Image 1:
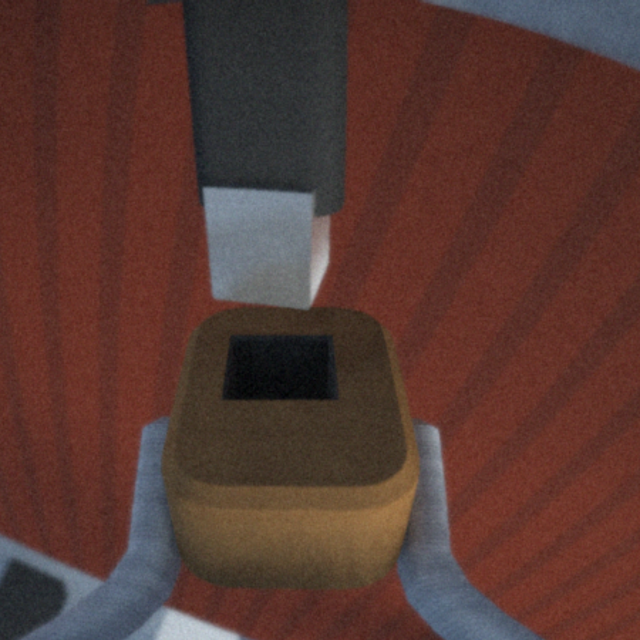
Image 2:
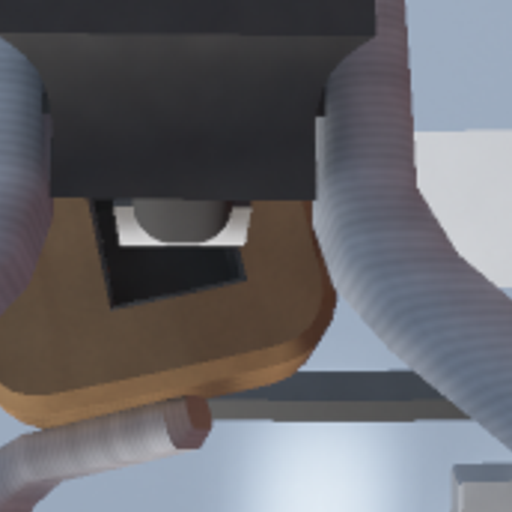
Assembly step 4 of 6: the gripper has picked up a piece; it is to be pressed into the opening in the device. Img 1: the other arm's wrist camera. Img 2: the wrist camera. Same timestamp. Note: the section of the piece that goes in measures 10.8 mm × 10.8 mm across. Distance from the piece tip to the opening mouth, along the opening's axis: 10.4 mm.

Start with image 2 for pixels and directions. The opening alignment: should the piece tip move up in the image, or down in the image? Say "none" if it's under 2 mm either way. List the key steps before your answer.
Tip at [182, 188], opening at [164, 230]
Gap along the axis ≈ 10.4 mm
Pushed straight in, it lands at [182, 218]
Its miss has a component of 11.5 px up in the image
Scale that way ≈ 9.98 px/mm
Offset = 11.5 / 9.98 = 1.2 mm
=> none
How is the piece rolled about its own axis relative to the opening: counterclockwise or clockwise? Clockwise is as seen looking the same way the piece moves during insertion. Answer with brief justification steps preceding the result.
Across its tip, its midline runs from [125, 187] to [240, 188]
Matched to the opening, that would run from [126, 200] to [238, 176]
So it's rolled about 13° clockwise
=> Clockwise
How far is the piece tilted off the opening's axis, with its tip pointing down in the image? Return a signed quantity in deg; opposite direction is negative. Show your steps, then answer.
Tip at [182, 188]
30 mm back along its center line: [184, 61]
If it were straight, that would be at [184, 61]
The difference has a component of 0.1 px up in the image
At about 13.85 px/mm, that's 0.1 / 13.85 = 0.0 mm
Its tail end leans asin(0.0 / 30) = 0° that way
=> 0
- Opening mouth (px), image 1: [280, 365]
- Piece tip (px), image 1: [273, 282]
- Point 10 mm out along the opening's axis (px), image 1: [279, 293]
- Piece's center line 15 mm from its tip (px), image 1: [269, 156]
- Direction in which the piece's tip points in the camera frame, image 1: [0.04, 0.72, 0.69]
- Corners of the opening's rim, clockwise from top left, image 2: [89, 183], [211, 158], [241, 277], [114, 304]
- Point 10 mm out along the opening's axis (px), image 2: [163, 202]
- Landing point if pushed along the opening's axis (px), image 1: [274, 355]
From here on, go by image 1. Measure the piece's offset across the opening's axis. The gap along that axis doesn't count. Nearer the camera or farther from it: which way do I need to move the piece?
Nearer the camera.
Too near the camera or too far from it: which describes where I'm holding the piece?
Too far from it.
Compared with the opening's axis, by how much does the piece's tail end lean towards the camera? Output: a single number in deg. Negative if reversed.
0
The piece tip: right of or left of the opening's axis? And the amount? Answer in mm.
0.7 mm left
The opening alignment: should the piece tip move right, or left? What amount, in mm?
0.7 mm right
